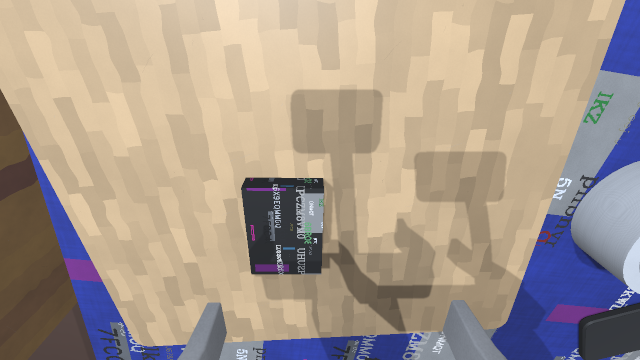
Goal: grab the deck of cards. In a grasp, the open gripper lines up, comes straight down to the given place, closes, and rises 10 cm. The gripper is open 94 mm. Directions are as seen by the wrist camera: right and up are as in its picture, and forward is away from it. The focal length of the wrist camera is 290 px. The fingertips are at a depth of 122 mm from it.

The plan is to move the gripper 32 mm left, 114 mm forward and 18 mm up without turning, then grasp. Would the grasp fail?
No.

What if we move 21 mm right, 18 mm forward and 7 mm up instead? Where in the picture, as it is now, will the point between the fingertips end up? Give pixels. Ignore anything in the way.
(378, 285)

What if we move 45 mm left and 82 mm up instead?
(230, 122)

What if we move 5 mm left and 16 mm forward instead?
(324, 301)

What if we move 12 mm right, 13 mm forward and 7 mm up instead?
(361, 289)

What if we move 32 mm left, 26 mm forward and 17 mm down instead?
(271, 326)

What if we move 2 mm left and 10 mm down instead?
(331, 341)
